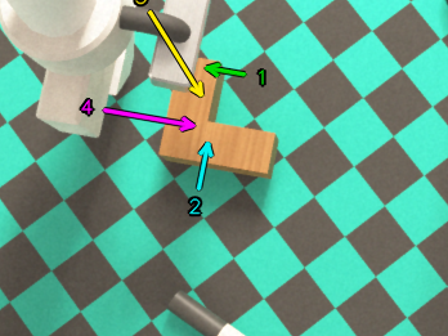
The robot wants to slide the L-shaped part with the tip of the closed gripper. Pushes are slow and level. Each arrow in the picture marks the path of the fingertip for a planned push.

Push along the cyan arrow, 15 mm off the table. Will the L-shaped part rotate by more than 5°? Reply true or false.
false
